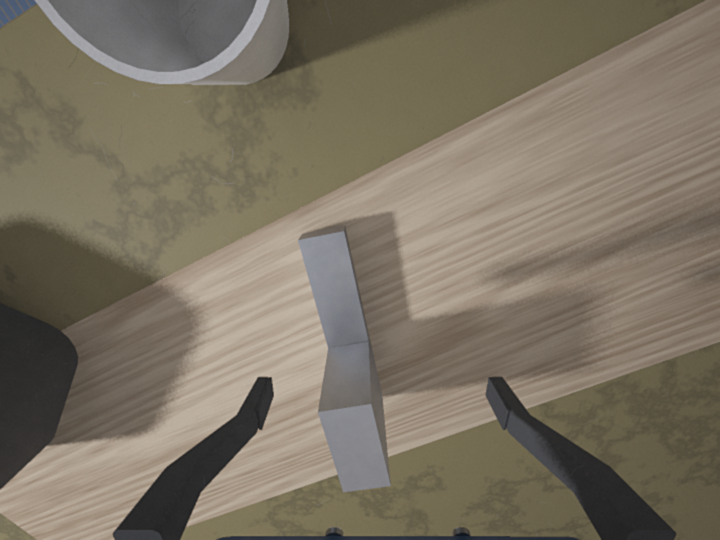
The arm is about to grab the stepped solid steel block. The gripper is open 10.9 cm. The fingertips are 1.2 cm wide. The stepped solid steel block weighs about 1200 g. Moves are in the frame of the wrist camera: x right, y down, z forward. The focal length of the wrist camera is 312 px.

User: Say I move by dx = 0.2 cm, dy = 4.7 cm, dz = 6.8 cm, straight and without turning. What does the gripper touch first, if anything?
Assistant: Nothing

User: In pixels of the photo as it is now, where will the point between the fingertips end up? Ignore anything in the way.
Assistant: (377, 415)

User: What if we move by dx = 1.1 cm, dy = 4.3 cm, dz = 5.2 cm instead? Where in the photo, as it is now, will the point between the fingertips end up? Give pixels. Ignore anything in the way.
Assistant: (391, 420)

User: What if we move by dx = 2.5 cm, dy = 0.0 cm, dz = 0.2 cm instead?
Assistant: (427, 384)
